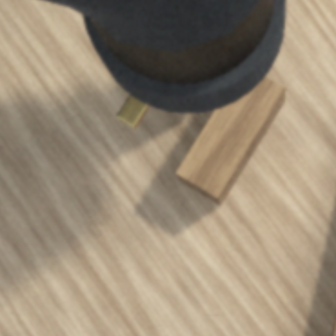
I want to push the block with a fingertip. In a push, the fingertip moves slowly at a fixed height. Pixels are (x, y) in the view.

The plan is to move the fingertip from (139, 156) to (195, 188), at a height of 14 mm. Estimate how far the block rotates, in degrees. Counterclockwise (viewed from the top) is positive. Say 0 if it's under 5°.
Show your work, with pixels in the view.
In the view, it goes mostly right.
The center of mass is at (232, 136).
The push's line passes below the center of mass.
Pushing right, below the center of mass, turns it counterclockwise.
Answer: 23
